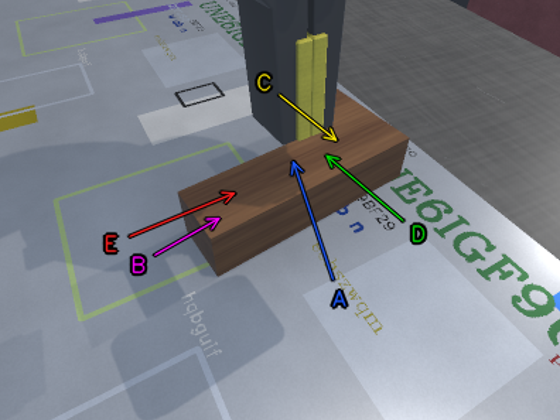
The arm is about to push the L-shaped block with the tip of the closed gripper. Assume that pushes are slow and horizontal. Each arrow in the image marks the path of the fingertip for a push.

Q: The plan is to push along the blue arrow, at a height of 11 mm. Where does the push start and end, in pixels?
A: From [333, 279] to [293, 162]

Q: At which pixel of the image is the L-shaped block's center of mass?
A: [306, 165]

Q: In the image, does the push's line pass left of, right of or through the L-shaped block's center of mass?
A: Left of it

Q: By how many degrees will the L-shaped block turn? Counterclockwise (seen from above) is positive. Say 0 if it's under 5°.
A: -19
